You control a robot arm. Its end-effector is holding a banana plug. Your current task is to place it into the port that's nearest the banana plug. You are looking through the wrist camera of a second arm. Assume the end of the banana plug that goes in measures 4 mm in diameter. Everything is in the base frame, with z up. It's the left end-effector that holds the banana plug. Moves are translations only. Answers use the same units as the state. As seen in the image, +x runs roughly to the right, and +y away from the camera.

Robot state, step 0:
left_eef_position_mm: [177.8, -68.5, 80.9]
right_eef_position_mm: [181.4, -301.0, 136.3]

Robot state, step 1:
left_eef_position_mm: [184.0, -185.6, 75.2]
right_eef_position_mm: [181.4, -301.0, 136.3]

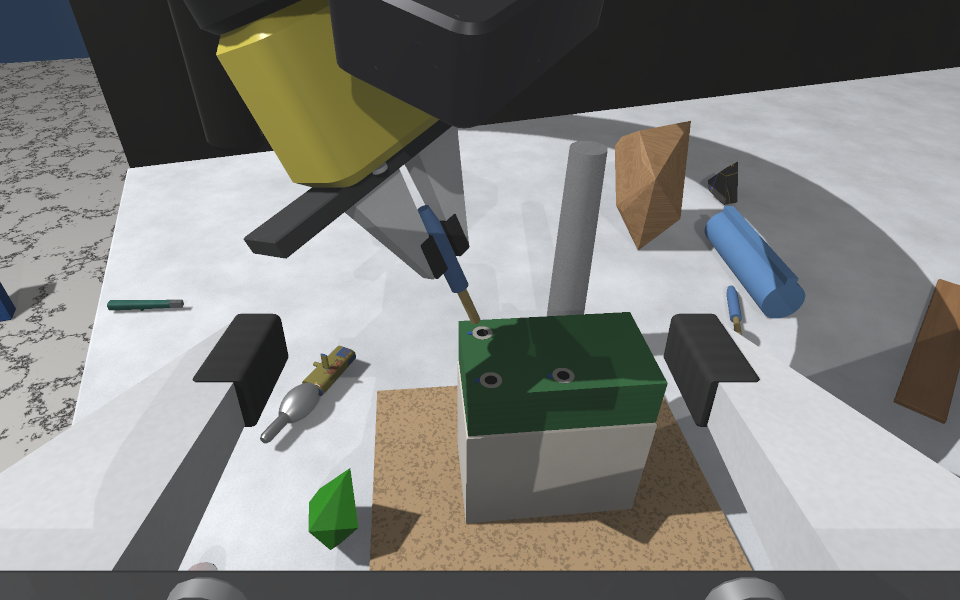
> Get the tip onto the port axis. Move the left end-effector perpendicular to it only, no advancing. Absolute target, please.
[186.5, -186.2, 75.2]
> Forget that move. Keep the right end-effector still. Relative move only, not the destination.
[0.0, 0.0, 0.0]
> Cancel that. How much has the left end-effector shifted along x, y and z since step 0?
[6.2, -117.1, -5.7]
